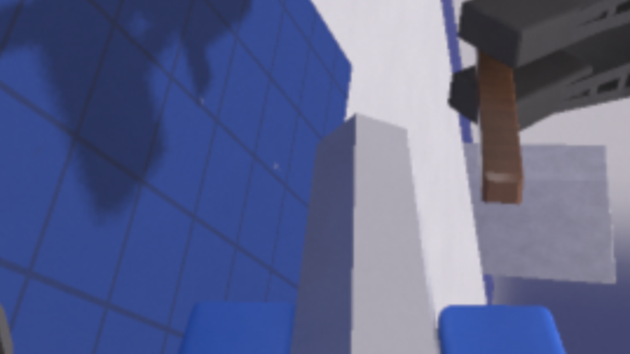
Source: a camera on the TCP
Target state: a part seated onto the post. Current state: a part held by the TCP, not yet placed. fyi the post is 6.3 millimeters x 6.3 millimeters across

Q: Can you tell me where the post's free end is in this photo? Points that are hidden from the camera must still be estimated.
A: [502, 192]

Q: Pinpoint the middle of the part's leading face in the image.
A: [366, 159]

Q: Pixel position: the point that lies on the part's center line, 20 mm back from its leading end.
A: [367, 242]

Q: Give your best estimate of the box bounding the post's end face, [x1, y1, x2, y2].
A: [484, 178, 520, 206]

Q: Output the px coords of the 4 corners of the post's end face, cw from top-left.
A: [486, 178], [520, 181], [518, 206], [484, 203]

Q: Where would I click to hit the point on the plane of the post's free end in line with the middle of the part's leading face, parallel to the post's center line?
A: [372, 121]

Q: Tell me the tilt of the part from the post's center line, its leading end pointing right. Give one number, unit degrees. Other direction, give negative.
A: -6

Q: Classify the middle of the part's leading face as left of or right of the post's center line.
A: Left

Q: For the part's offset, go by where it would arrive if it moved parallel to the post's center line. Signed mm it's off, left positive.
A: 20.4 mm

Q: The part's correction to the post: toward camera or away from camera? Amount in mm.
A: Away from camera, 12.6 mm.

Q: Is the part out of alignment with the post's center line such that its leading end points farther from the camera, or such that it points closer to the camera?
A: Farther

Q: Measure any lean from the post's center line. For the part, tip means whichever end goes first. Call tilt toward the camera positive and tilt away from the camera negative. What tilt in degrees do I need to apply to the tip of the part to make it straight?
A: +14°

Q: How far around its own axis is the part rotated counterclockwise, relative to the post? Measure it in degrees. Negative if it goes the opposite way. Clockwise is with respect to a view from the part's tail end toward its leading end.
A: -19
